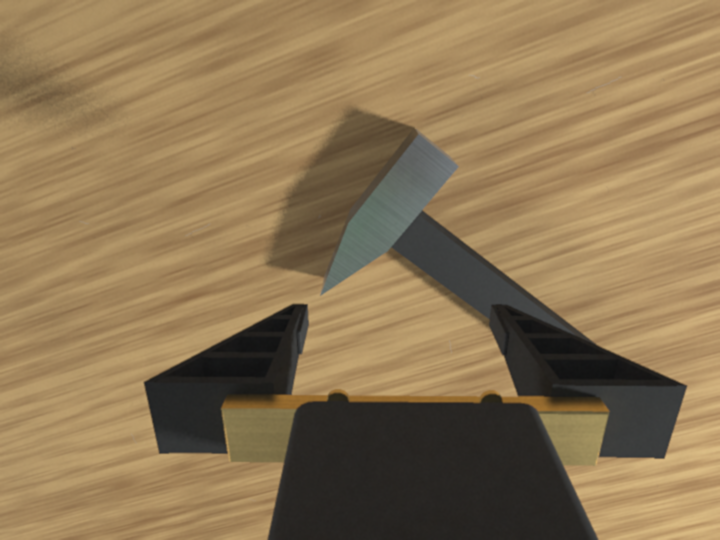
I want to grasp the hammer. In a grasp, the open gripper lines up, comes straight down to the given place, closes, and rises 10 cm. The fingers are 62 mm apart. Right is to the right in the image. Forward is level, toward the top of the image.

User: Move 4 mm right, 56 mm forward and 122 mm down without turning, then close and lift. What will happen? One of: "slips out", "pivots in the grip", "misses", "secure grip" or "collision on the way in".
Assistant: misses

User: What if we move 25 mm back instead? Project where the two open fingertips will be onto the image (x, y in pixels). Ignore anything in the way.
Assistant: (311, 374) and (482, 375)

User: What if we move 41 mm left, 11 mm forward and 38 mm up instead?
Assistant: (135, 347) and (370, 348)

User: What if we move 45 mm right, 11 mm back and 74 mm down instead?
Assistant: (419, 262) and (546, 263)

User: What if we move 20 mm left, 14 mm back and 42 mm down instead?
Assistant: (275, 296) and (418, 297)
